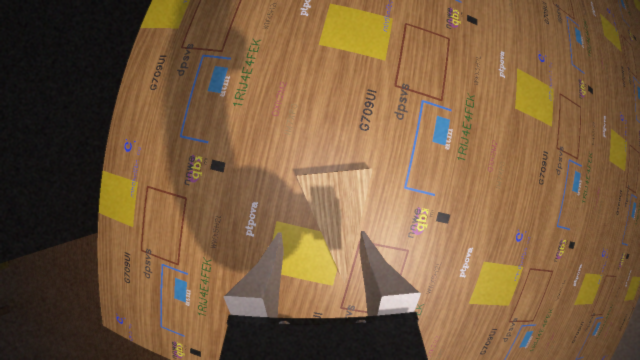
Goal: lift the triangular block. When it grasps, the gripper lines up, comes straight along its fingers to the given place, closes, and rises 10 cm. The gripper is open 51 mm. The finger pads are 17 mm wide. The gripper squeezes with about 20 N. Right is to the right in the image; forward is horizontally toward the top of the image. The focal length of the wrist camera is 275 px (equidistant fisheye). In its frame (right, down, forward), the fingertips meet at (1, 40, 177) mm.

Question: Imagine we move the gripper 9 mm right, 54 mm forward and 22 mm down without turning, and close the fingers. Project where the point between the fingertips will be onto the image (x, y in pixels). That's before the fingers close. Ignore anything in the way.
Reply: (333, 158)

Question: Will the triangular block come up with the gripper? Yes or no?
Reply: No
